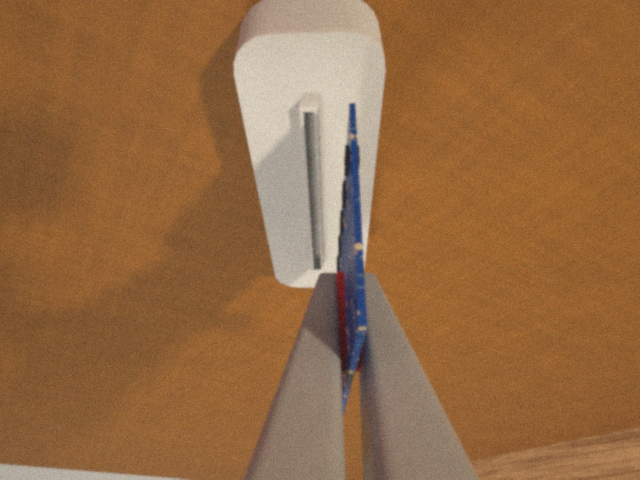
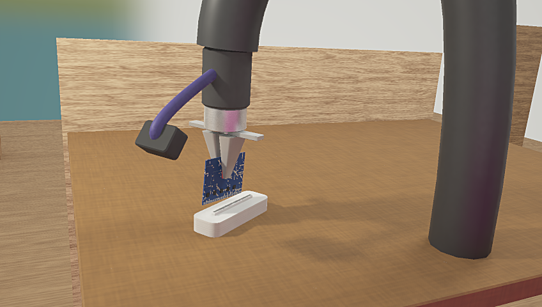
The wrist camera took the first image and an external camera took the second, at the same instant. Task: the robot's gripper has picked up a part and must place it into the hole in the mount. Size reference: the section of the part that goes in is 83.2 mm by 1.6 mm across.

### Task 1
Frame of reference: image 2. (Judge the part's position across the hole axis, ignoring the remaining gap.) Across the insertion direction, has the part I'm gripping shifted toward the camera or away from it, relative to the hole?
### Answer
It has shifted toward the camera.
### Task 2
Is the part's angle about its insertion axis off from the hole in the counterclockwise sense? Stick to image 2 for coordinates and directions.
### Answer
No.
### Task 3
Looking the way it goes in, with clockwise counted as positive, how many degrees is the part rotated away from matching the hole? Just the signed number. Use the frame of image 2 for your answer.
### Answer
+2
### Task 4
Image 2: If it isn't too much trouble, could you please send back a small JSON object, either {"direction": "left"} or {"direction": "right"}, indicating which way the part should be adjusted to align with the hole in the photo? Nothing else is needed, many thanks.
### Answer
{"direction": "right"}
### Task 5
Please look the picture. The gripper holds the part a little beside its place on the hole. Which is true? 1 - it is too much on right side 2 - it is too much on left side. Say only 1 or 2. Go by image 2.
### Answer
2
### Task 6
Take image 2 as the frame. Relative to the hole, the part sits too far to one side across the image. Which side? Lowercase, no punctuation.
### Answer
left
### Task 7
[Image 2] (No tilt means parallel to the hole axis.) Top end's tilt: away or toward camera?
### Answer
away
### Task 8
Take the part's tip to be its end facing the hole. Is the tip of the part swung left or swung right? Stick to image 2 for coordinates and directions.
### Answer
It's swung left.
